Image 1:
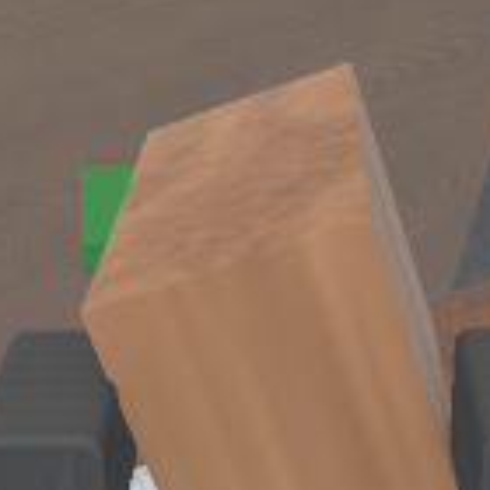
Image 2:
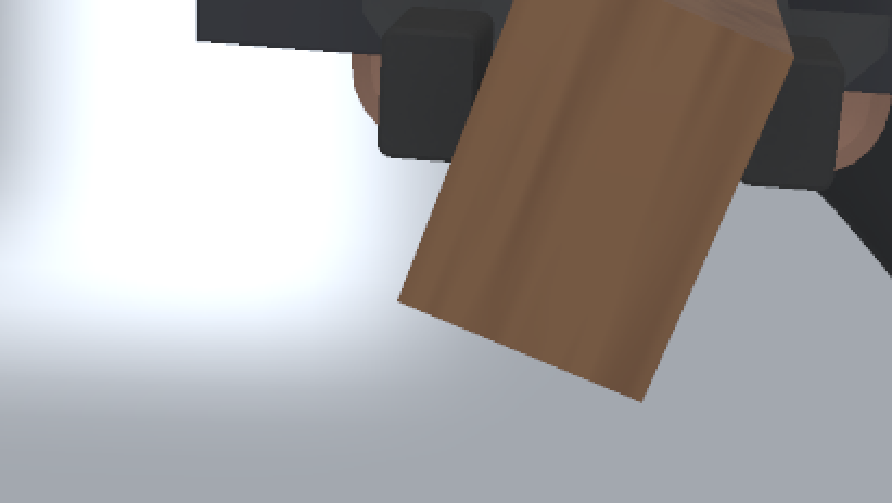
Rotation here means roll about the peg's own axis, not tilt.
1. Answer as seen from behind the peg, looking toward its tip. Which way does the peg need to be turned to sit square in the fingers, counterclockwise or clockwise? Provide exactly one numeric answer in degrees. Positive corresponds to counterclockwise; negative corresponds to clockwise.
-18
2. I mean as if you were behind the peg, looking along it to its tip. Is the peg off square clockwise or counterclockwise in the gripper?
counterclockwise
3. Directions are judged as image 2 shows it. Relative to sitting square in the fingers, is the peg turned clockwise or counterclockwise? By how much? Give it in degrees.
18° clockwise
